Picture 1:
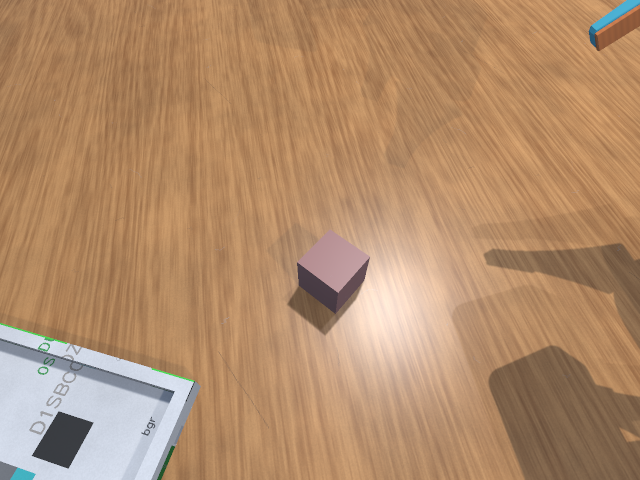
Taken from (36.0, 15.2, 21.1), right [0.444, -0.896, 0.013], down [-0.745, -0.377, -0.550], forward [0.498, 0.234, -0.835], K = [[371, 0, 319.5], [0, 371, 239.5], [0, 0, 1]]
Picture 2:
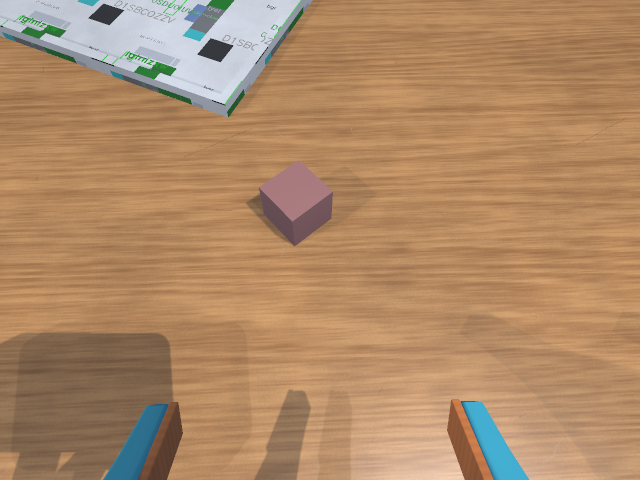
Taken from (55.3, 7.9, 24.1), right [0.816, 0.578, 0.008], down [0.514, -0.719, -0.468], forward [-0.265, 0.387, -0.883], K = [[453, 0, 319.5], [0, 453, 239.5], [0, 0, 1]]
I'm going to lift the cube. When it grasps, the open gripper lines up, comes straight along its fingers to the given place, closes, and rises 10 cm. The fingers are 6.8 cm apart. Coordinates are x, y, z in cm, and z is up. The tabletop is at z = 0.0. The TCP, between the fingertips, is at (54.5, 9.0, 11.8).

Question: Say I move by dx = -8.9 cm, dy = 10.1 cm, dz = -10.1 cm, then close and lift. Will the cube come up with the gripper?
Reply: Yes
